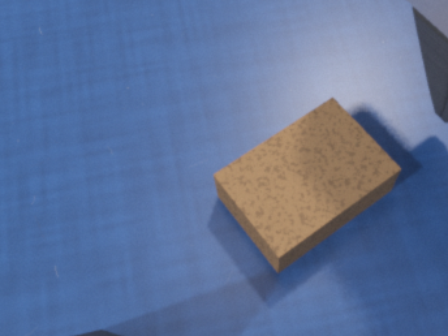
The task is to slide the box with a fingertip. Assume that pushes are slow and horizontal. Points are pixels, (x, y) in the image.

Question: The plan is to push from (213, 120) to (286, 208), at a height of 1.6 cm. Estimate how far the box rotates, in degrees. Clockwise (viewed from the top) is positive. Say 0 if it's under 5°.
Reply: -39
